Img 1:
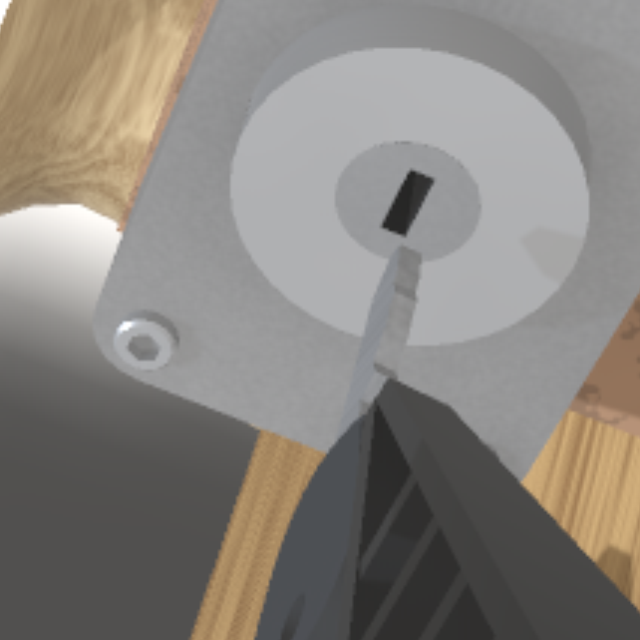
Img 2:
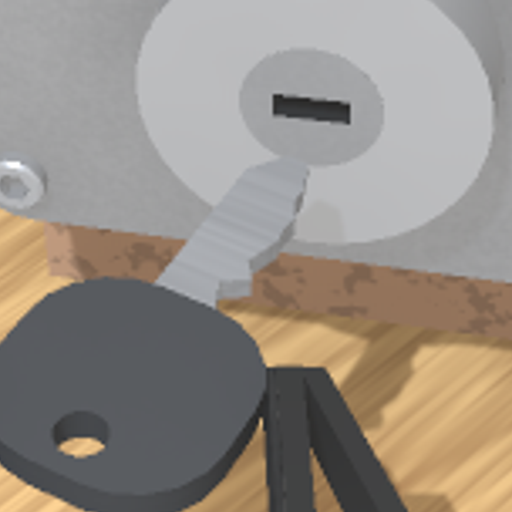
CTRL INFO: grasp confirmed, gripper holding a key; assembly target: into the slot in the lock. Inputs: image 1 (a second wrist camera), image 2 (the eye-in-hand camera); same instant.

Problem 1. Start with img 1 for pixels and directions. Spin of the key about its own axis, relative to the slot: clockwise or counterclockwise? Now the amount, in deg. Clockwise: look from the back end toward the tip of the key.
Clockwise, 4 degrees
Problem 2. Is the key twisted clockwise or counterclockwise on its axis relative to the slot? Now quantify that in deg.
Clockwise, 4 degrees
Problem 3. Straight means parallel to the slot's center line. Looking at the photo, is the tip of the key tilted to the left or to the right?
To the right.
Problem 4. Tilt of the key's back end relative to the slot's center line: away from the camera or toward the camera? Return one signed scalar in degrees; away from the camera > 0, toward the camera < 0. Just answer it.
15
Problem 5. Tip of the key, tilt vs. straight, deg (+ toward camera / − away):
15°
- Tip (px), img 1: (406, 254)
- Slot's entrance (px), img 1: (407, 203)
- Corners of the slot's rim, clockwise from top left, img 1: (409, 168), (435, 179), (405, 237), (380, 226)
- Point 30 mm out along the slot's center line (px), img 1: (367, 449)
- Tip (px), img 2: (297, 168)
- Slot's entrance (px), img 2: (311, 109)
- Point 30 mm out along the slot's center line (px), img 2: (234, 368)
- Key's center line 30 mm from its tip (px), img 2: (104, 416)
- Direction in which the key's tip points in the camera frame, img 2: [0.50, -0.64, 0.58]
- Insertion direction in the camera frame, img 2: [0.24, -0.71, 0.67]
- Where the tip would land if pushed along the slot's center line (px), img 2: (313, 114)
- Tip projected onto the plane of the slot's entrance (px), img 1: (414, 203)
